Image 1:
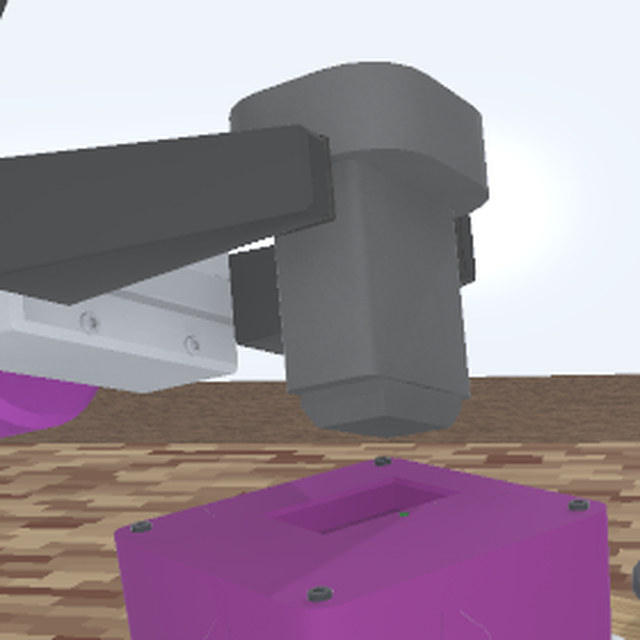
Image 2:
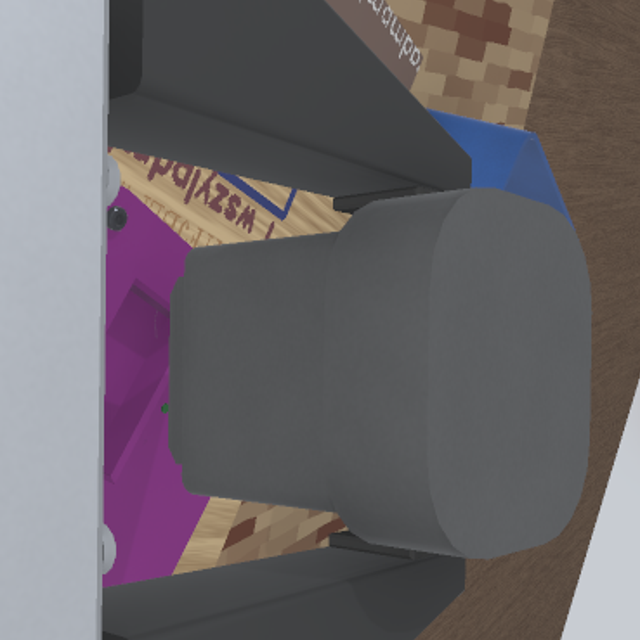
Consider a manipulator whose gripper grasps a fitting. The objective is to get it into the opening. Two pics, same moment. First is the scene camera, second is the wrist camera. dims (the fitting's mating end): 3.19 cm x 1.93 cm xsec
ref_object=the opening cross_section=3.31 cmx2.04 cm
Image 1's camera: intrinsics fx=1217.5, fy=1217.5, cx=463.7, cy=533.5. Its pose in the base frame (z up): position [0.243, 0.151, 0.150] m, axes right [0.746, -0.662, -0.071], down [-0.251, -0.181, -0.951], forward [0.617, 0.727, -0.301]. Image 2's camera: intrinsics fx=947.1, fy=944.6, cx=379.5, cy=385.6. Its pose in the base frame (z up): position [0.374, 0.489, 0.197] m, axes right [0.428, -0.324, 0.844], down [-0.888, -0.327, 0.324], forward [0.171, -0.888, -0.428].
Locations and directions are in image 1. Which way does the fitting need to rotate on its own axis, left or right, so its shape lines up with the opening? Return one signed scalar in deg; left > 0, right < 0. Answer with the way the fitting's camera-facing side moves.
22
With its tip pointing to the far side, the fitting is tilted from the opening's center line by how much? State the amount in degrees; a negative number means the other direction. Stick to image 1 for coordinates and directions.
-21
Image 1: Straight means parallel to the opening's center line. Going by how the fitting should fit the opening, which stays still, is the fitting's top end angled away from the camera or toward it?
The top end is angled 21 degrees away from the camera.
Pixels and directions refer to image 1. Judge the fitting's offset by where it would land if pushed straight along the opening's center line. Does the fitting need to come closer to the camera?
Yes.
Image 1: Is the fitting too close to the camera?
No.
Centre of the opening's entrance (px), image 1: (361, 503)
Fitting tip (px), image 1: (386, 427)
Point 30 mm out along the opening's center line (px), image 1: (347, 358)
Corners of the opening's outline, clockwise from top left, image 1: (266, 514), (393, 478), (454, 492), (324, 532)
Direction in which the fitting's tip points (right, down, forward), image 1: [0.09, 0.99, -0.06]
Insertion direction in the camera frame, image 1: [0.07, 0.95, 0.30]
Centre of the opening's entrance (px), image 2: (124, 384)
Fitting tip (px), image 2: (204, 371)
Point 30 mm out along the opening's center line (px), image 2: (251, 441)
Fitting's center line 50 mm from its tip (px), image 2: (430, 373)
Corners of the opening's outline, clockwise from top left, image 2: (136, 284), (193, 328), (114, 478), (46, 449)
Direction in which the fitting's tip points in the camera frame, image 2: [-0.79, -0.02, 0.62]
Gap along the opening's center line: 14.3 mm
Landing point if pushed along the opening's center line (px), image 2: (145, 347)
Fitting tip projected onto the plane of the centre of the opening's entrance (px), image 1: (392, 494)
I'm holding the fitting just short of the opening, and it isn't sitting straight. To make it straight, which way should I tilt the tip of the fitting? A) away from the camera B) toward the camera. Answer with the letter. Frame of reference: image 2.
B
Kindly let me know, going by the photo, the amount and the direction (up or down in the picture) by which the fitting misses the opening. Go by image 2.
Up, 8.0 mm
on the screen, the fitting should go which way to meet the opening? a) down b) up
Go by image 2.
a
